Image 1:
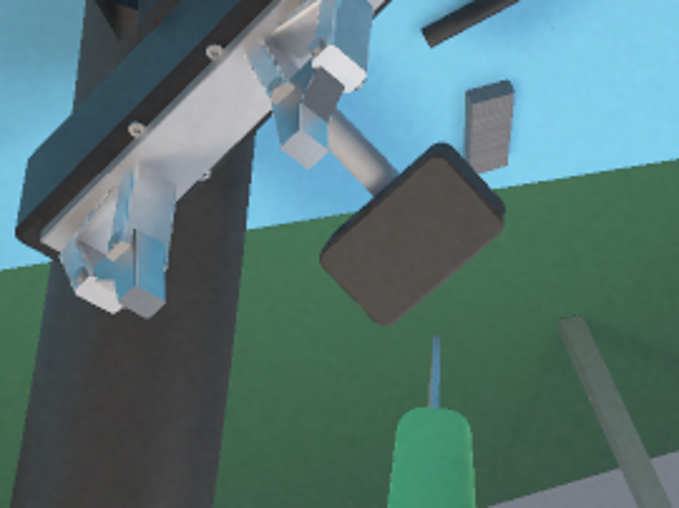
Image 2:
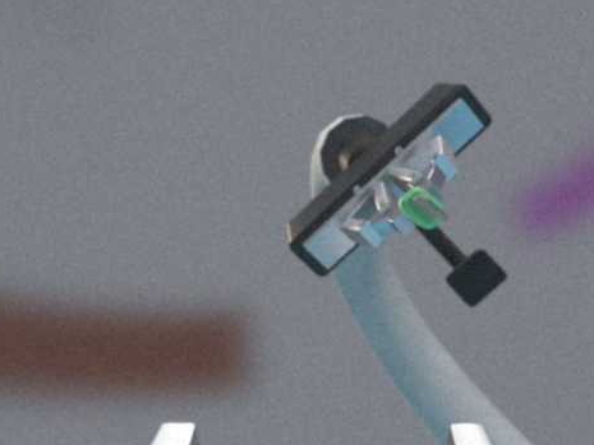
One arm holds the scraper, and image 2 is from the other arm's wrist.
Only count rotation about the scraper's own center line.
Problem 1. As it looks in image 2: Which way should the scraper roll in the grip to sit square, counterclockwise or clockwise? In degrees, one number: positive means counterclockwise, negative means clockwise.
-4
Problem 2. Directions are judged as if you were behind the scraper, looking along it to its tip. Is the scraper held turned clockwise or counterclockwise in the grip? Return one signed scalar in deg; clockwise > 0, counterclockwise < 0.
4
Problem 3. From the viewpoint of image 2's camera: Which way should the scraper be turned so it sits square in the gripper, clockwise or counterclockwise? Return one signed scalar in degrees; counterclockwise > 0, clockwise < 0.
-4
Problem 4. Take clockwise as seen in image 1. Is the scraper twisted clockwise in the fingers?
Yes
